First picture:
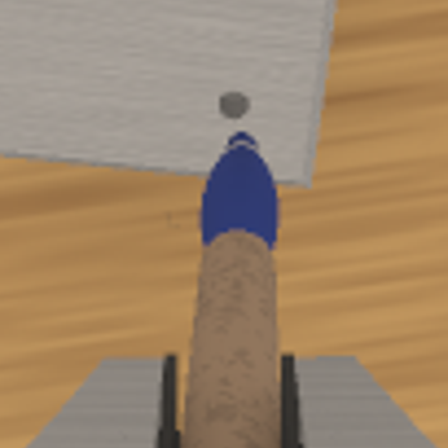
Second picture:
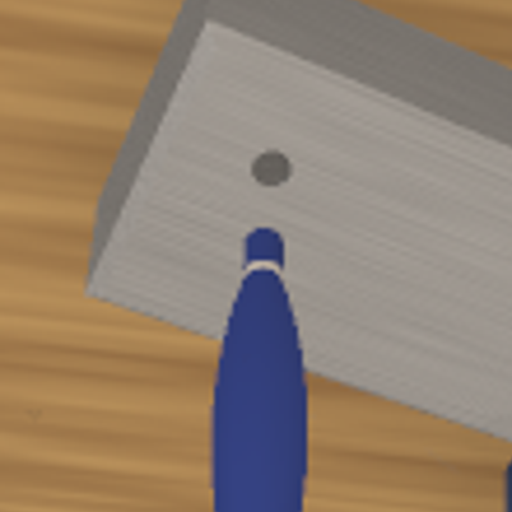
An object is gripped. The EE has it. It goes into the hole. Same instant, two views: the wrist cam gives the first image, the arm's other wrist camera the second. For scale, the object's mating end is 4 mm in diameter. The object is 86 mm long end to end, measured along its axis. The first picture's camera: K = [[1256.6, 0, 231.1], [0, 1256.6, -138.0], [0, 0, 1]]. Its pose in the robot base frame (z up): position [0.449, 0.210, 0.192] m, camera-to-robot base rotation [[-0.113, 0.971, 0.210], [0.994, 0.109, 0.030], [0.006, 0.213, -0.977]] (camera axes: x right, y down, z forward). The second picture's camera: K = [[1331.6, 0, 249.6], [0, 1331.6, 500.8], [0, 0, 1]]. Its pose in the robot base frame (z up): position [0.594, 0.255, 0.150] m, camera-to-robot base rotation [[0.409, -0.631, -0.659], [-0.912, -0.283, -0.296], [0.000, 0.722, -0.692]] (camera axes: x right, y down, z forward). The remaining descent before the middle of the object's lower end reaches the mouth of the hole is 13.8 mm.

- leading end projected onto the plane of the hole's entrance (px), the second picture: (262, 168)
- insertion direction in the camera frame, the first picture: [-0.01, -0.21, 0.98]

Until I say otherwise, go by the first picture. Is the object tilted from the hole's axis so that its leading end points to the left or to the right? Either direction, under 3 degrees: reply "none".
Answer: none
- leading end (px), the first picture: (242, 146)
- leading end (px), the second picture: (263, 241)

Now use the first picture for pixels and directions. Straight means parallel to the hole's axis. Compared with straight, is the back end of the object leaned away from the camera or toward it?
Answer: Toward the camera

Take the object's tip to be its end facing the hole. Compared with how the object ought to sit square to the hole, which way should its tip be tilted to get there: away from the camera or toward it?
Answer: Toward it
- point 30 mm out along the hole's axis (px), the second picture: (275, 344)
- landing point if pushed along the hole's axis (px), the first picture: (240, 105)
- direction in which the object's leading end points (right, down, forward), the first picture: [0.02, -0.07, 1.00]

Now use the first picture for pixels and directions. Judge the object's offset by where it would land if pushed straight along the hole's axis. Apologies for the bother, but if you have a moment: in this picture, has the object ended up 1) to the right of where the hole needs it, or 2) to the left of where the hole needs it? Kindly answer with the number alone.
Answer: 1

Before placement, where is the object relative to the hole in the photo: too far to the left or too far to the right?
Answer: It's too far to the right.
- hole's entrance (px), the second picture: (271, 170)
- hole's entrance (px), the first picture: (233, 106)
